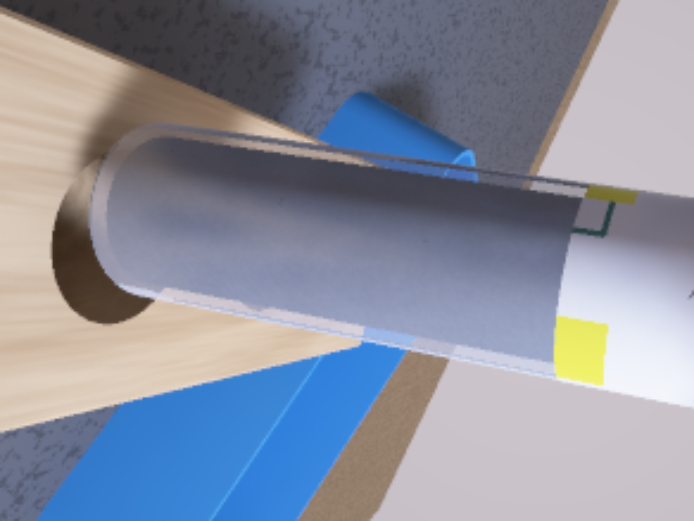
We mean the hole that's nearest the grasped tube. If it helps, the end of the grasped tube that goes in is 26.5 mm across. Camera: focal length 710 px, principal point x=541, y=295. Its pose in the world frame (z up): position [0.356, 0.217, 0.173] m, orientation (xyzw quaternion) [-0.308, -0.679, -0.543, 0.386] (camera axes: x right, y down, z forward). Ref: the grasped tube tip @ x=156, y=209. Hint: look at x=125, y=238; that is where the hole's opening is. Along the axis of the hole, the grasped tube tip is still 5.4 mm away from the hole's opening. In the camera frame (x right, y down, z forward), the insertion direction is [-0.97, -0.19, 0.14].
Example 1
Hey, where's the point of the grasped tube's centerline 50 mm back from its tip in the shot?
x=465, y=263

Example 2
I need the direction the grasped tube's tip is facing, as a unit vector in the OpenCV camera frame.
[-0.97, -0.17, 0.20]

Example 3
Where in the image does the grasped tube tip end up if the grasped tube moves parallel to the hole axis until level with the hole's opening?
x=124, y=203

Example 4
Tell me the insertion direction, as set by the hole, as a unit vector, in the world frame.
[0.31, 0.09, -0.95]

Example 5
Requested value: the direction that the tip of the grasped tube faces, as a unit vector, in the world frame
[0.31, 0.16, -0.94]

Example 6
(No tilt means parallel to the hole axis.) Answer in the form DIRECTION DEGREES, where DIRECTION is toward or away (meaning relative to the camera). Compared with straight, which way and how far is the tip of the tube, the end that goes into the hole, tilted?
away 3.6

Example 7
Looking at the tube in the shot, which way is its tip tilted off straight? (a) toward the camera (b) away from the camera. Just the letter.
b

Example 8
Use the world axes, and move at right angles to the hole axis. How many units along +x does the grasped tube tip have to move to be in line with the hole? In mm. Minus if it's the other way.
+4.4

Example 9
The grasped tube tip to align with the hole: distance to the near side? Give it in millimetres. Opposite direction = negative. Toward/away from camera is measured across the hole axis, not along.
-1.6

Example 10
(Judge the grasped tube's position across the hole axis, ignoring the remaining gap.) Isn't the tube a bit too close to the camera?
Yes

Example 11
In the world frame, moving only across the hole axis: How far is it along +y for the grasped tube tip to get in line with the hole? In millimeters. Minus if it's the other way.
+2.6

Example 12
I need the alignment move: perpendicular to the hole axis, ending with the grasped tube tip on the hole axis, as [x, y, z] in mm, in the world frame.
[4.4, 2.6, 1.7]

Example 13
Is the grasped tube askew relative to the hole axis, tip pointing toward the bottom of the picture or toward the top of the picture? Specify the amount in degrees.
down, 1.0°

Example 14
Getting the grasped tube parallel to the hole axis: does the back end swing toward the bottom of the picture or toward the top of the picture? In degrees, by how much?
down, 1.0°

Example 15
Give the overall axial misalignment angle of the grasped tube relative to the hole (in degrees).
3.7°
